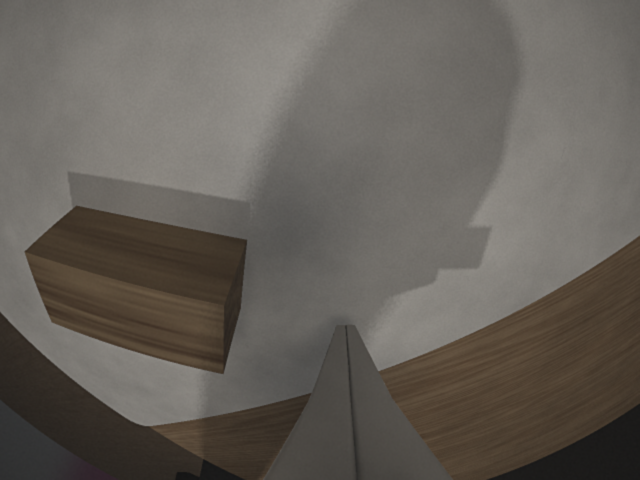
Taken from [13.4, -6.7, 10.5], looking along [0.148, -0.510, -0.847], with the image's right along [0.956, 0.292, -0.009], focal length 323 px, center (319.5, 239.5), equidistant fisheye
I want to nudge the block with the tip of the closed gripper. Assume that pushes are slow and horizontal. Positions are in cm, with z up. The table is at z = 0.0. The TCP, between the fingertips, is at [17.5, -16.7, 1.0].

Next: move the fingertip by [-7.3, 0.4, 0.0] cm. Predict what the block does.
It slides along with almost no turn.
